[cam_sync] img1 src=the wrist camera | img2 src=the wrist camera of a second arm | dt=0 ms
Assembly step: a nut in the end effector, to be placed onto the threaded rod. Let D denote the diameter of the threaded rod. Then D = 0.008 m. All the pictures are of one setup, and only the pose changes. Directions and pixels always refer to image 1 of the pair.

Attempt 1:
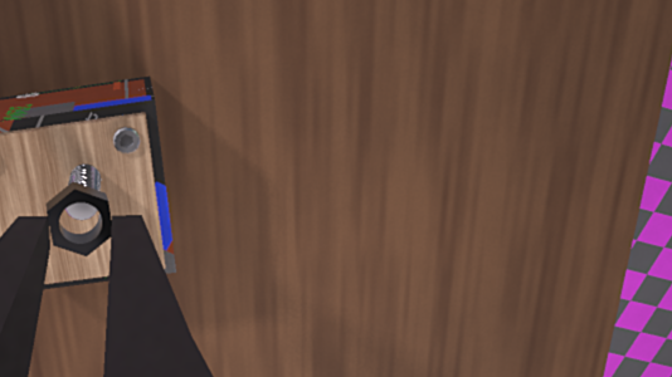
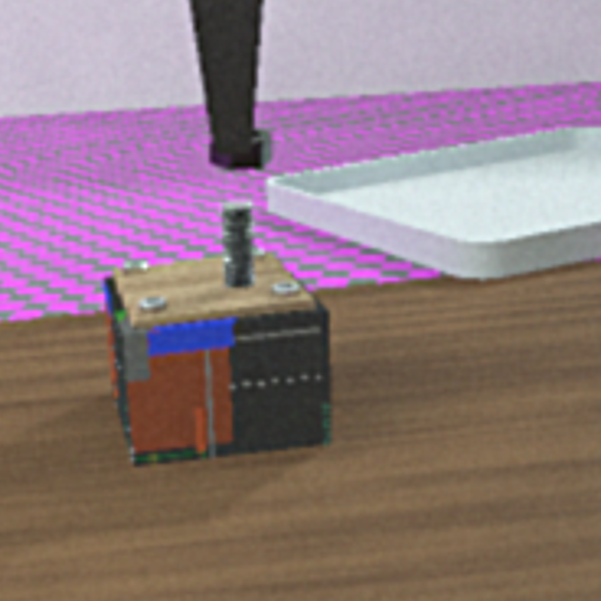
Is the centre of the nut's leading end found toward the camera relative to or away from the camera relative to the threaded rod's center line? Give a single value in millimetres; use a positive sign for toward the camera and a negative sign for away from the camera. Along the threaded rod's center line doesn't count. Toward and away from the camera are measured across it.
1
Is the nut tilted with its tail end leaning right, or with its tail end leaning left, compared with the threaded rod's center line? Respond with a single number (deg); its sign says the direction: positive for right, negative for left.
6
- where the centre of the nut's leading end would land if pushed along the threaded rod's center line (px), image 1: [81, 199]

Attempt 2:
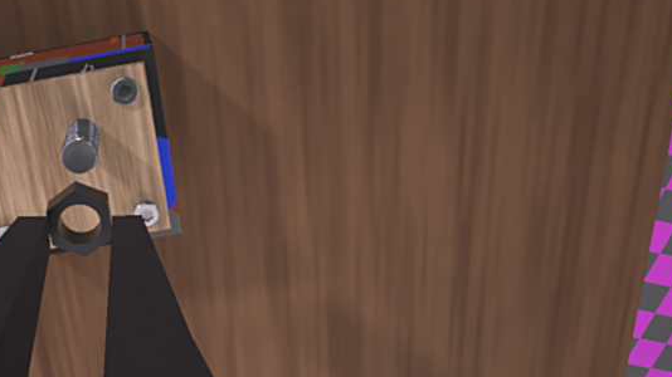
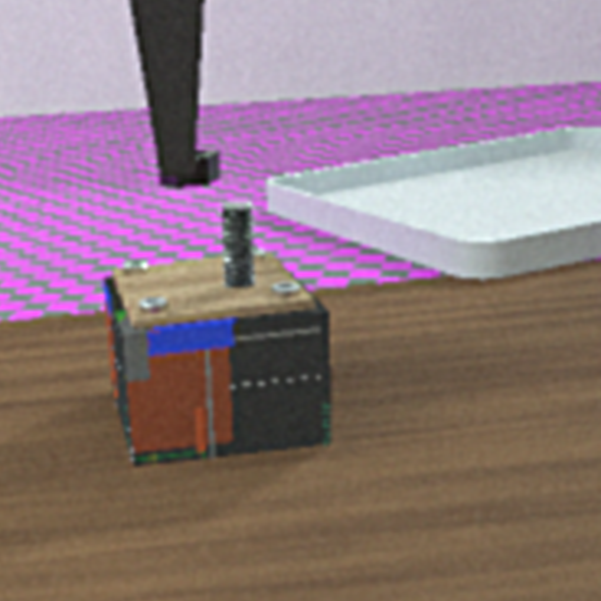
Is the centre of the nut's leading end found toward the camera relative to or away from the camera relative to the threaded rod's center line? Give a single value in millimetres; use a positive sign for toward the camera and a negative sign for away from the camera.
-10
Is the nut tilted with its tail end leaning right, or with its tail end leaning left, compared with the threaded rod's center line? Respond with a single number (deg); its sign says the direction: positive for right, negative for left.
0
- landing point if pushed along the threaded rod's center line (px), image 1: [82, 203]
